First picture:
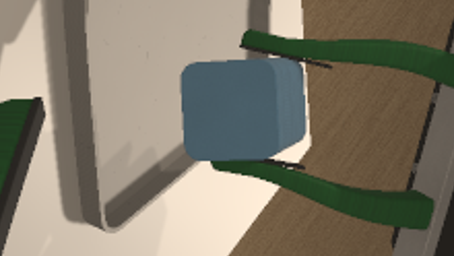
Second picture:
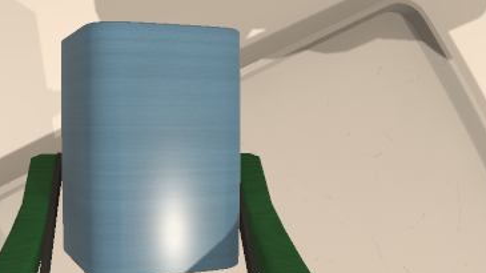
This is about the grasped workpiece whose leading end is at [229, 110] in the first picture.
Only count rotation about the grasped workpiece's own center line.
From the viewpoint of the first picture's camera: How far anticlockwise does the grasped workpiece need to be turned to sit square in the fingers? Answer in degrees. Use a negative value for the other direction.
-18
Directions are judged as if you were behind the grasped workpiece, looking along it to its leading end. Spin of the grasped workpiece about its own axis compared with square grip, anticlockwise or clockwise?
Clockwise
